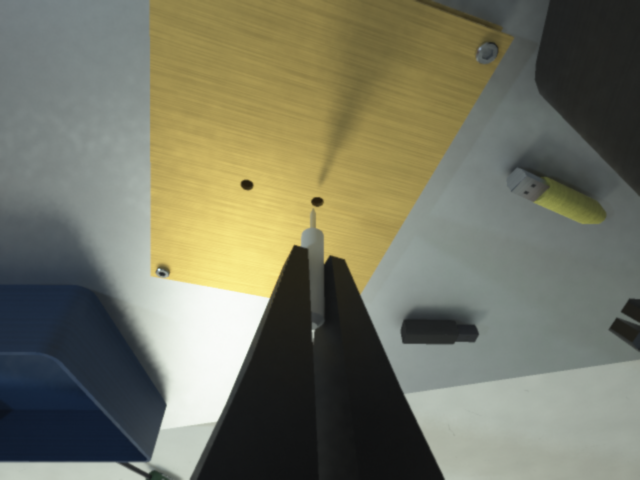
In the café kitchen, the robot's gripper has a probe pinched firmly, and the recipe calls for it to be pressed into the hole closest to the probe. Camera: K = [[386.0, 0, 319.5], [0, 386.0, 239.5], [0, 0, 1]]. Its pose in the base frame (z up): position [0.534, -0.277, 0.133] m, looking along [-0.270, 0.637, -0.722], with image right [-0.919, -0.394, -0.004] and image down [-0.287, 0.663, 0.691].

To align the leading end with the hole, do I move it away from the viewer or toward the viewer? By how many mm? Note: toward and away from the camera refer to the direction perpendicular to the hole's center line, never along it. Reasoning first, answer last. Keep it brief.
Leading end at (313, 208), hole at (317, 201)
Gap along the axis ≈ 4.5 mm
Pushed straight in, it lands at (313, 200)
Its miss has a component of 1.1 px toward the viewer
Scale that way ≈ 2.09 px/mm
Offset = 1.1 / 2.09 = 0.5 mm
Answer: 0.5 mm away

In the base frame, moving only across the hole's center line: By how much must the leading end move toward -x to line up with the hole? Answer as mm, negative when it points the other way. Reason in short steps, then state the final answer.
Move to the right ≈ 1.5 mm, along [-0.93, -0.37, 0.00]
Move away from the viewer ≈ 0.5 mm, along [-0.37, 0.93, 0.00]
x: 1.5 × -0.93 + 0.5 × -0.37 = -1.6 mm
Answer: 1.6

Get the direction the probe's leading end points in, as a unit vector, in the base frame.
[0.00, 0.00, -1.00]

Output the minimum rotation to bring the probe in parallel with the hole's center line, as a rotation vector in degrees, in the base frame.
[0, 0, 0]

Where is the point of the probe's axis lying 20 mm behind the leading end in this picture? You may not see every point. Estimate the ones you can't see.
(312, 246)

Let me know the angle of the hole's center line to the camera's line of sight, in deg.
38

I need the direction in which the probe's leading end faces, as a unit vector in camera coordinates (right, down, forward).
[0.00, -0.69, 0.72]

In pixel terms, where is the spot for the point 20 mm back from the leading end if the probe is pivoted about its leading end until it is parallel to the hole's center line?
(312, 246)
